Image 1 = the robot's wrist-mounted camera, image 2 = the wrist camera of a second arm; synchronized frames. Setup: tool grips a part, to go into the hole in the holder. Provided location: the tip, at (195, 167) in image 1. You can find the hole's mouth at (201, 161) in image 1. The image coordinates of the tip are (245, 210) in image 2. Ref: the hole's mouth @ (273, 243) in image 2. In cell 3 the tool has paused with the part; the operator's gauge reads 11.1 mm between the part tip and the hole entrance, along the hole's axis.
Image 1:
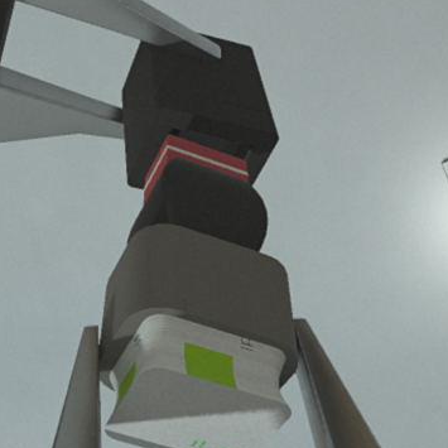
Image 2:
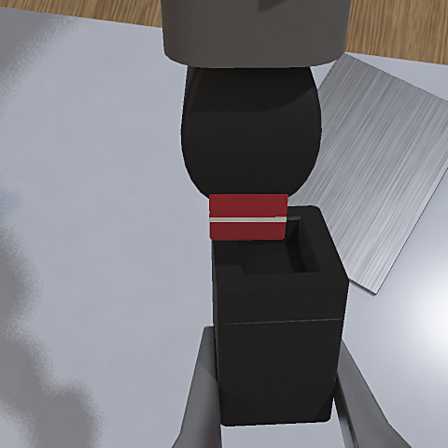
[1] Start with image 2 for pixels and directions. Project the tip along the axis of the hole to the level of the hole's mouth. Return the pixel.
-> (244, 259)
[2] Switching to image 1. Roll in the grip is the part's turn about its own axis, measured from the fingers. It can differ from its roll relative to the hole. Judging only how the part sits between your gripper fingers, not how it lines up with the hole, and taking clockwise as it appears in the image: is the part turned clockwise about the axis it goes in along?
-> Yes
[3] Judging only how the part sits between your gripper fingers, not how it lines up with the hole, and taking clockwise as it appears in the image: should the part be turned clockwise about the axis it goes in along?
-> No
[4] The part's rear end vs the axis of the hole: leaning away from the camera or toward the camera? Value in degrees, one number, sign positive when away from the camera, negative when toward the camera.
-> -3
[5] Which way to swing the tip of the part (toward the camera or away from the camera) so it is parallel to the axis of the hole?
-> Toward
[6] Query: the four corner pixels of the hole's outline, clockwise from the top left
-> (172, 129), (251, 147), (227, 190), (152, 174)
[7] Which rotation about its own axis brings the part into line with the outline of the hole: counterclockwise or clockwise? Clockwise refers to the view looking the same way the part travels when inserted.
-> Counterclockwise
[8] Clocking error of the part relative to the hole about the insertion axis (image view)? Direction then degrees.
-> CW 3 deg
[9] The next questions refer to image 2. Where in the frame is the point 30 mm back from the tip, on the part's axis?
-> (250, 51)
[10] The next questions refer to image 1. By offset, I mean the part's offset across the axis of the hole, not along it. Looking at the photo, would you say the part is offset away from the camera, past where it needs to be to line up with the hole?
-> No
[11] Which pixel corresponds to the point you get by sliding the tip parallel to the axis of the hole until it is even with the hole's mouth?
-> (189, 135)
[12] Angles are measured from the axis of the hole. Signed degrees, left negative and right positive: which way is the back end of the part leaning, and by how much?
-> -6°
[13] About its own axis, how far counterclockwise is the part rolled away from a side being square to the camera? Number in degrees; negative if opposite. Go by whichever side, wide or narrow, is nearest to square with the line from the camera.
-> -24
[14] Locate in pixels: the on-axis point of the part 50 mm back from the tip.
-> (195, 357)
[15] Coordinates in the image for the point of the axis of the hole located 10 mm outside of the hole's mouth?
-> (206, 190)
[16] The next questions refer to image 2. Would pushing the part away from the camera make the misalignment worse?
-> No
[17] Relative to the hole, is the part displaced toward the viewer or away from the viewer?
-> Toward the viewer
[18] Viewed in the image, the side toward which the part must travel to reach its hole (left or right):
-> Right
